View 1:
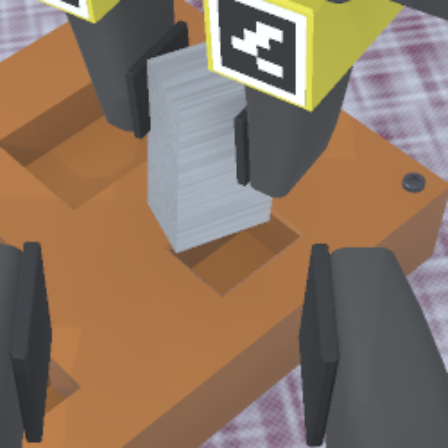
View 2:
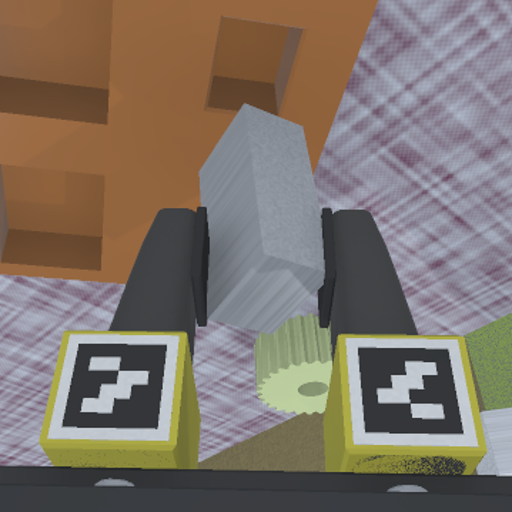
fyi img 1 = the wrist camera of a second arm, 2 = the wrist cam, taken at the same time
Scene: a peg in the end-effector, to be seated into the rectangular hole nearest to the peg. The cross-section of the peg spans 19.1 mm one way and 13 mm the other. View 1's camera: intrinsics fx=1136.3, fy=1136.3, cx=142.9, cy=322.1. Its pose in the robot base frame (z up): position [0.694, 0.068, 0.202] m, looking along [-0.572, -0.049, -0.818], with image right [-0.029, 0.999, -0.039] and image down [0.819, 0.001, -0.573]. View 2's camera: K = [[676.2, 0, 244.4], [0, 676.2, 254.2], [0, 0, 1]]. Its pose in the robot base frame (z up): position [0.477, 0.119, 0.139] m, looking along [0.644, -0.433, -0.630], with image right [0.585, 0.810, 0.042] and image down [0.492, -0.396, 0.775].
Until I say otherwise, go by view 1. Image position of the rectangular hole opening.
x=234, y=241
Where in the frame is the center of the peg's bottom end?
x=208, y=211
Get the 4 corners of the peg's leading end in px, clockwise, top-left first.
x=147, y=203, x=238, y=172, x=269, y=220, x=176, y=253
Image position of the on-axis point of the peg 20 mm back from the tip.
x=212, y=138
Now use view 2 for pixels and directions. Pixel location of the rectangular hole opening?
x=253, y=71
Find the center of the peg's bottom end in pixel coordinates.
x=249, y=149
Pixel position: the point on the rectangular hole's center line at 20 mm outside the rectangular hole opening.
x=258, y=137
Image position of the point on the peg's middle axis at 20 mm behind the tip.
x=259, y=224
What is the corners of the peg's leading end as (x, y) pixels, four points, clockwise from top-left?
x=244, y=103, x=302, y=126, x=254, y=190, x=198, y=171
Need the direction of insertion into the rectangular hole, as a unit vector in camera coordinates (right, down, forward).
[-0.04, -0.78, 0.63]
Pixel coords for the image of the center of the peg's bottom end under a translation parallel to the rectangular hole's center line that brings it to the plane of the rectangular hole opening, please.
x=246, y=101
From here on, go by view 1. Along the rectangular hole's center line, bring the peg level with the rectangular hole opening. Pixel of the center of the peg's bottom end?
x=207, y=261
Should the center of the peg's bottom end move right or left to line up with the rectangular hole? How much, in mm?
5.3 mm right
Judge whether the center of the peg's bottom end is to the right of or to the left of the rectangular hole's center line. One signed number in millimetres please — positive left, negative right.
5.3
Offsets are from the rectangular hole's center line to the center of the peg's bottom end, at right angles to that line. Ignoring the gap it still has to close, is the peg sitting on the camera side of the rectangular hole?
Yes
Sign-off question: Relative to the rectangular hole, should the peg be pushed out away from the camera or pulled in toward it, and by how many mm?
Out away from the camera, 5.3 mm
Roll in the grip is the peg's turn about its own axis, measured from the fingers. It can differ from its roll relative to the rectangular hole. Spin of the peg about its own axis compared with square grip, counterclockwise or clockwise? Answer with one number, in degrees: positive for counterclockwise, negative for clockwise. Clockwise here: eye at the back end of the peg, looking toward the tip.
-30
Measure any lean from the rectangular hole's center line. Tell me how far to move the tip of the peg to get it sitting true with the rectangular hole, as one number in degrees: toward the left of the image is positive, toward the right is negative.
-2°
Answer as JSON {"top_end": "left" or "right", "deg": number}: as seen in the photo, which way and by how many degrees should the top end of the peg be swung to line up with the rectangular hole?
{"top_end": "left", "deg": 2}
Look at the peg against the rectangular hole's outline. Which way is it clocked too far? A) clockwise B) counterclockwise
A
